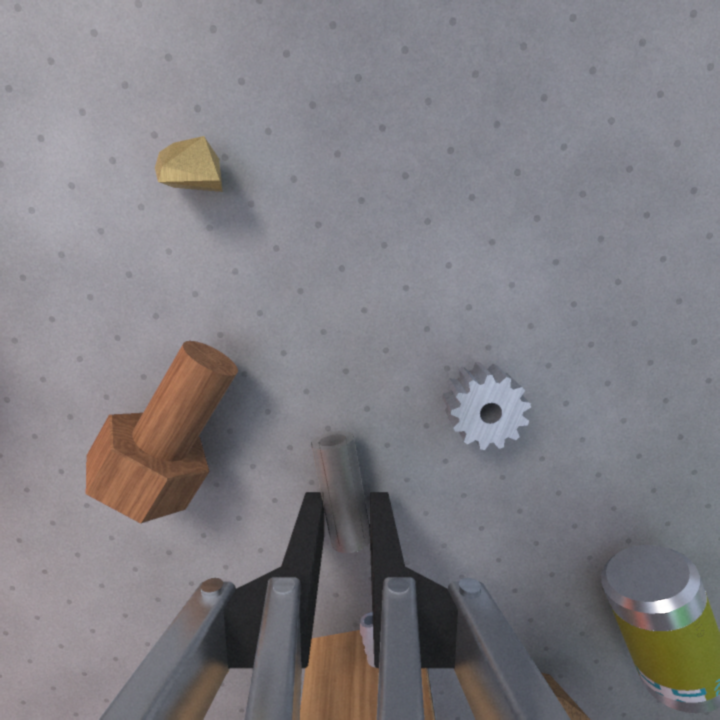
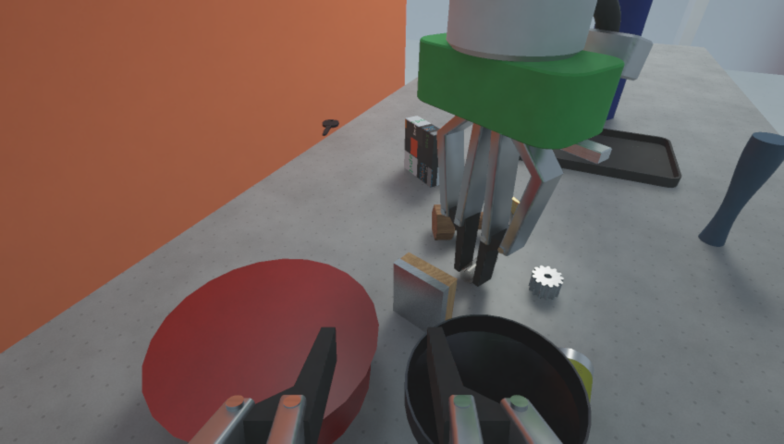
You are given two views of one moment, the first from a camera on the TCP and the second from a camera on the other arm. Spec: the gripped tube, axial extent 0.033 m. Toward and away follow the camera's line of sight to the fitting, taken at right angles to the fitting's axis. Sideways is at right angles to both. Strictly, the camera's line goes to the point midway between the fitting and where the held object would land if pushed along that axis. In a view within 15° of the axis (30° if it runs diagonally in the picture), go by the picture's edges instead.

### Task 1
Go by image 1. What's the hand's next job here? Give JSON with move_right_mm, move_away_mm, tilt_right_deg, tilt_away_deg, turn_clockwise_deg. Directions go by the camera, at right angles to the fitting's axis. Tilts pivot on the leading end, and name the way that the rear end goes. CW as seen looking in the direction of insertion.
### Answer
{"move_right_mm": -0.5, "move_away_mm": -4.2, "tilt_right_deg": -3, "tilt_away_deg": 0, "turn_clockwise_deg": 0}
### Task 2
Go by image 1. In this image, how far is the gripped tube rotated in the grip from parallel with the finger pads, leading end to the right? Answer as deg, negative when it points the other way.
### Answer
9
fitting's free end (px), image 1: [369, 620]
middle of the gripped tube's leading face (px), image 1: [351, 540]
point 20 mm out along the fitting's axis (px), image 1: [355, 565]
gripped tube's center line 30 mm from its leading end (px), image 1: [334, 450]
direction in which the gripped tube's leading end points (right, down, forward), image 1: [0.16, 0.96, 0.24]
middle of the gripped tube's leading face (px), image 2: [466, 276]
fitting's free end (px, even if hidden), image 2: [447, 291]
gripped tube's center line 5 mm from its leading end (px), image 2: [470, 273]
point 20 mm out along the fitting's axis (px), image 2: [463, 276]
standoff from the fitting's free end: 26 mm
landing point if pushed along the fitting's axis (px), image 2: [446, 295]
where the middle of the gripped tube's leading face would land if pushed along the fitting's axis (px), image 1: [368, 609]
